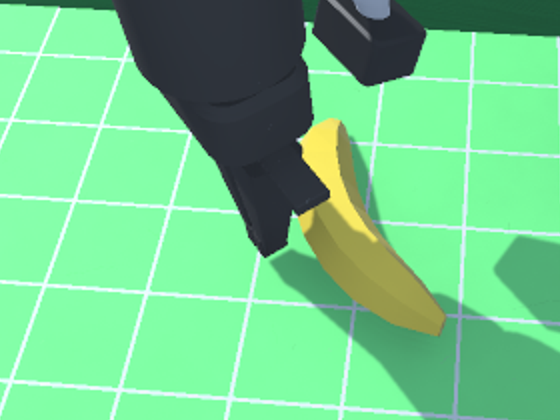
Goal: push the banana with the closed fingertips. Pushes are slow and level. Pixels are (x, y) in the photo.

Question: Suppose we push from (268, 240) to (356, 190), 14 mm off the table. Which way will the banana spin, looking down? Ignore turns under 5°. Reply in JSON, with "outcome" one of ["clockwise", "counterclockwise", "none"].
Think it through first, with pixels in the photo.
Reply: In the photo, it goes mostly right.
The center of mass is at (347, 222).
The push's line passes above the center of mass.
Pushing right, above the center of mass, turns it clockwise.
Answer: {"outcome": "clockwise"}
